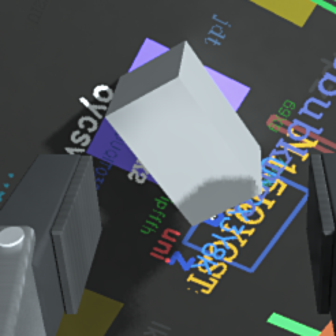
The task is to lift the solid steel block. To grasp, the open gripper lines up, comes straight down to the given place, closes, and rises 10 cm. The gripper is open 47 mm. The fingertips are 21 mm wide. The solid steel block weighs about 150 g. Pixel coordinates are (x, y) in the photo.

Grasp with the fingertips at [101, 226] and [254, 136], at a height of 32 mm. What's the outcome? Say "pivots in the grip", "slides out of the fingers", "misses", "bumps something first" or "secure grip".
misses
